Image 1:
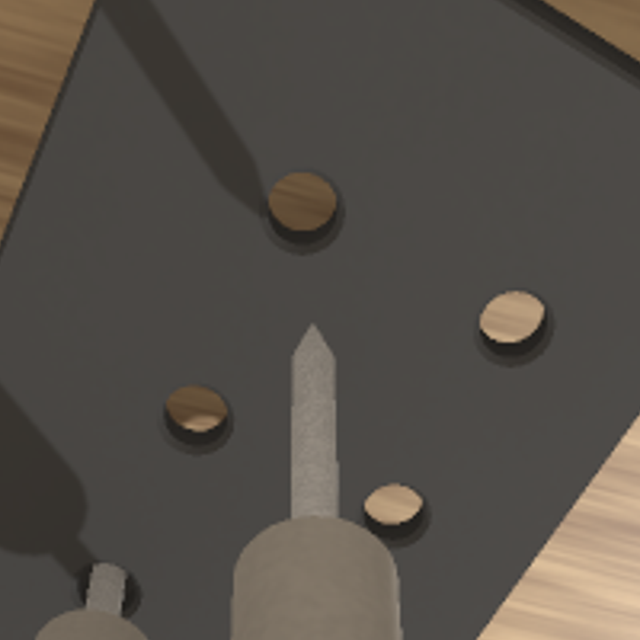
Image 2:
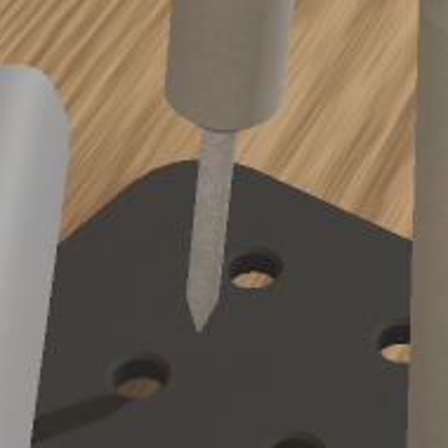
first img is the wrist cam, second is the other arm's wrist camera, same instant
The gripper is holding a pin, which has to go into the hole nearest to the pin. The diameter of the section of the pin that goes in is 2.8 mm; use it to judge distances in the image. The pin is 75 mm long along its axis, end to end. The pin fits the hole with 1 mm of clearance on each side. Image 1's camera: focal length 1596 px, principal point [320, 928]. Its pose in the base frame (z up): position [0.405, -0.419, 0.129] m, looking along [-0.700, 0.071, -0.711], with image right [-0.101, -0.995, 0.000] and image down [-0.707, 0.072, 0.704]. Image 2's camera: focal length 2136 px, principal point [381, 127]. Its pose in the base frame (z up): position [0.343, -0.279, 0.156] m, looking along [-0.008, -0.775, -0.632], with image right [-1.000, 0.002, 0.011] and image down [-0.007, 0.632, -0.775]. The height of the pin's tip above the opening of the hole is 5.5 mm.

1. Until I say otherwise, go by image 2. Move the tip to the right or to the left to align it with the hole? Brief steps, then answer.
Tip at [198, 330], hole at [138, 374]
Gap along the axis ≈ 5.5 mm
Pushed straight in, it lands at [201, 373]
Its miss has a component of 63.1 px to the right
Scale that way ≈ 11.2 px/mm
Offset = 63.1 / 11.2 = 5.6 mm
So: Left

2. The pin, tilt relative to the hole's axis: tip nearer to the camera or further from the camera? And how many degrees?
Further, 1°

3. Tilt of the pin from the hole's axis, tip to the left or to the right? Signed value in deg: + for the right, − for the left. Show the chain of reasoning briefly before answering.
Tip at [198, 330]
30 mm back along its center line: [226, 62]
If it were straight, that would be at [182, 59]
The difference has a component of 43.5 px to the right
At about 12.64 px/mm, that's 43.5 / 12.64 = 3.4 mm
Its back end leans asin(3.4 / 30) = 7° that way, so its tip points to the left
So: -7
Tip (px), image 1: [312, 327]
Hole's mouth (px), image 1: [302, 212]
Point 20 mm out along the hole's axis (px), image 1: [299, 342]
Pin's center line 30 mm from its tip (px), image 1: [315, 618]
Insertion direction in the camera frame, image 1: [0.00, -0.70, 0.71]
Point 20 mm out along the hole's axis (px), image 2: [123, 207]
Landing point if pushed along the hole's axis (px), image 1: [313, 293]
